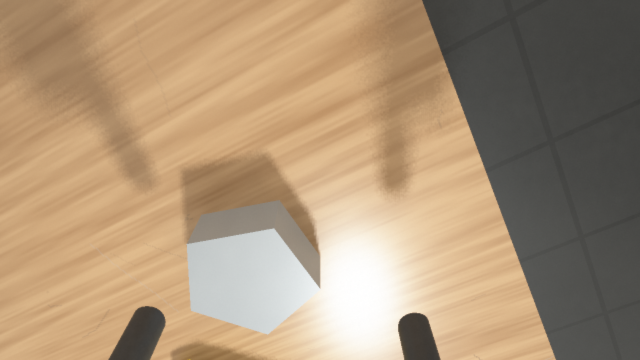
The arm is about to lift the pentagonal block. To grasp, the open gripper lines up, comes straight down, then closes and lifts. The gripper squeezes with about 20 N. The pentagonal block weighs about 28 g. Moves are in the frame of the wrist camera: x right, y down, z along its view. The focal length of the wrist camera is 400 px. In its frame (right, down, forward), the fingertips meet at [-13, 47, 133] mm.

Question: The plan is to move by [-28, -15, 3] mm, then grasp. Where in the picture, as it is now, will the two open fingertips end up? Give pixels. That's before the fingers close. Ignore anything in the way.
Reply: [87, 271] and [314, 276]

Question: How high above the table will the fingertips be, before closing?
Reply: 25 mm

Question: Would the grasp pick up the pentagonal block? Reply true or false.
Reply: false

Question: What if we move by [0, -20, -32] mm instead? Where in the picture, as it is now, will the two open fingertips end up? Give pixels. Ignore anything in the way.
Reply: [117, 281] and [422, 289]

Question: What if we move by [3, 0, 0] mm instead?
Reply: [176, 317] and [407, 323]
